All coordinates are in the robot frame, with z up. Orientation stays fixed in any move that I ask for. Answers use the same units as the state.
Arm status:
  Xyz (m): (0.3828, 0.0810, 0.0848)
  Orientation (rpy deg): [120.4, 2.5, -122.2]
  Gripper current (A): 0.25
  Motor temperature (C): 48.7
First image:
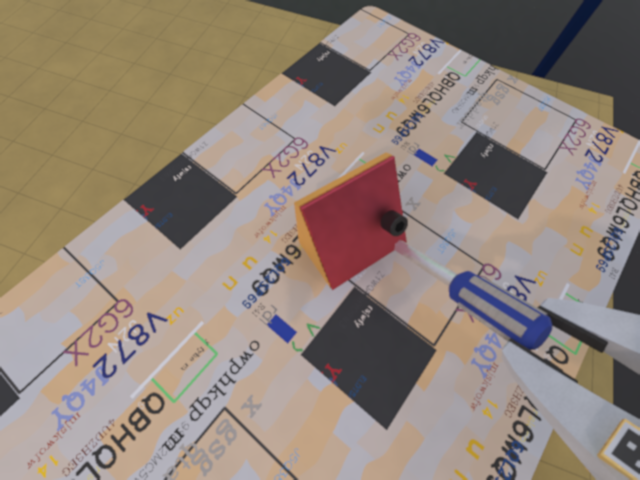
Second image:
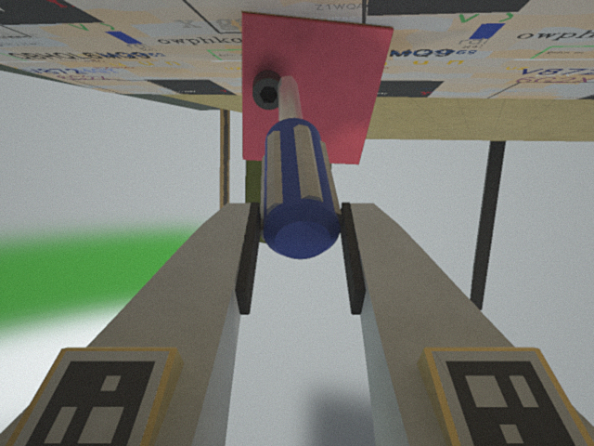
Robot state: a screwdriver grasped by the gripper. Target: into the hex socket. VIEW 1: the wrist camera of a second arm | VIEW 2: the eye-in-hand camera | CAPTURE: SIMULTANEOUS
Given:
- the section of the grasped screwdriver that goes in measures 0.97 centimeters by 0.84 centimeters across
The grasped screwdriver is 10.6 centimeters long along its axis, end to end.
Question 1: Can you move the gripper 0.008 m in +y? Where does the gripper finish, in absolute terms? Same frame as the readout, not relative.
(0.3828, 0.0890, 0.0848)
